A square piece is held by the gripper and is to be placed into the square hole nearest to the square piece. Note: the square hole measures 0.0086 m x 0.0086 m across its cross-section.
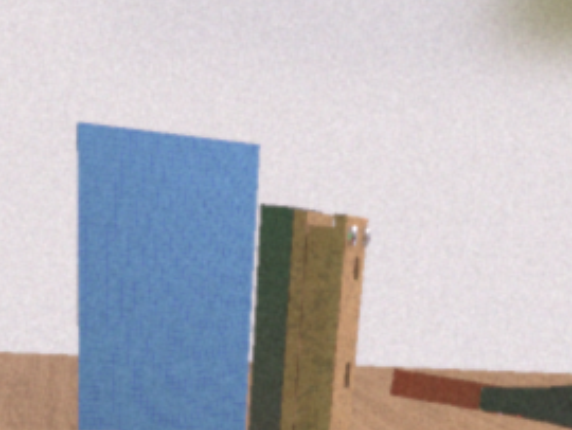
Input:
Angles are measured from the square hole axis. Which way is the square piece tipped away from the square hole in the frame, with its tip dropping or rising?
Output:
rising

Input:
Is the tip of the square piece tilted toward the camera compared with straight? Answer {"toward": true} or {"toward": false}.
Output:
{"toward": false}

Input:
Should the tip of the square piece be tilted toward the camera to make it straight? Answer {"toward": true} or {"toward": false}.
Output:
{"toward": true}
